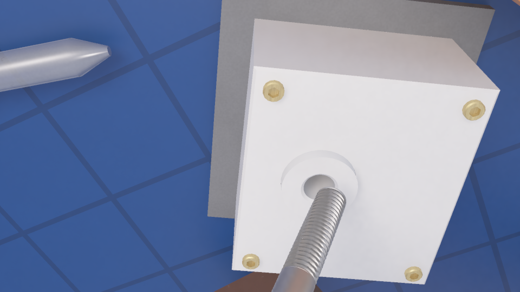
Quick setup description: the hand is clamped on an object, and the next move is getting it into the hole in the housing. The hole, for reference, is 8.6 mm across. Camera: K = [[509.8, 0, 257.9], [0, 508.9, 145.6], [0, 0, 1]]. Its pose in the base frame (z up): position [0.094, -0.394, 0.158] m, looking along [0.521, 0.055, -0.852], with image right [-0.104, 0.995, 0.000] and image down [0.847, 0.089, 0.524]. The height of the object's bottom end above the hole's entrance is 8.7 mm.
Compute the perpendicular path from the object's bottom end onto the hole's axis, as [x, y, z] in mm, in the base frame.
[3.7, -1.6, 0.0]
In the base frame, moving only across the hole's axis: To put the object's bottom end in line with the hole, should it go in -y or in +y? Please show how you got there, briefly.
Move right ≈ -2.6 mm, along [-0.31, 0.95, 0.00]
Move away from the camera ≈ 3.0 mm, along [0.95, 0.31, 0.00]
y: -2.6 × 0.95 + 3.0 × 0.31 = -1.5 mm
So: -y
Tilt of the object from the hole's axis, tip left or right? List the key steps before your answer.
Tip at (331,198)
30 mm back along its center line: (296,283)
If it were straight, that would be at (349,289)
The difference has a component of 51.9 px left
At about 4.9 px/mm, that's 51.9 / 4.9 = 10.6 mm
Its tail end leans asin(10.6 / 30) = 21° that way, so its tip points right
So: right
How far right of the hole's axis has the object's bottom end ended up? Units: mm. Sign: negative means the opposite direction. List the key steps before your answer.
Tip at (331,198), hole at (319,189)
Gap along the axis ≈ 8.7 mm
Pushed straight in, it lands at (327,178)
Its miss has a component of 9.9 px right
Scale that way ≈ 3.74 px/mm
Offset = 9.9 / 3.74 = 2.6 mm
So: +2.6
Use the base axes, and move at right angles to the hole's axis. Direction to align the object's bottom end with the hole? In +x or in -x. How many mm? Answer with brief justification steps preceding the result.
Move right ≈ -2.6 mm, along [-0.31, 0.95, 0.00]
Move away from the camera ≈ 3.0 mm, along [0.95, 0.31, 0.00]
x: -2.6 × -0.31 + 3.0 × 0.95 = 3.7 mm
So: 3.7 mm +x
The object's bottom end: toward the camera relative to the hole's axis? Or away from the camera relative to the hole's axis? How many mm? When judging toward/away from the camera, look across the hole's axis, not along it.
3.0 mm toward
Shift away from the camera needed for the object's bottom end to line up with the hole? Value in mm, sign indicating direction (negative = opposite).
+3.0
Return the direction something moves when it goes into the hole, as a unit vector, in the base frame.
[0.00, 0.00, -1.00]
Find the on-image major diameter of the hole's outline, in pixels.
32
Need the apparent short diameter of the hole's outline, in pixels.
25
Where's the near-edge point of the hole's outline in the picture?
(317,176)
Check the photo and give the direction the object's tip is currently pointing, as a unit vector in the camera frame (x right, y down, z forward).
[0.36, -0.50, 0.79]
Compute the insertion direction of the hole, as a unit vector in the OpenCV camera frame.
[0.00, -0.52, 0.85]
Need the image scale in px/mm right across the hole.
3.7
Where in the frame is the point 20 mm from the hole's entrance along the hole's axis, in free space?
(328,239)
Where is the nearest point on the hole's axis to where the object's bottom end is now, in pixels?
(323,209)
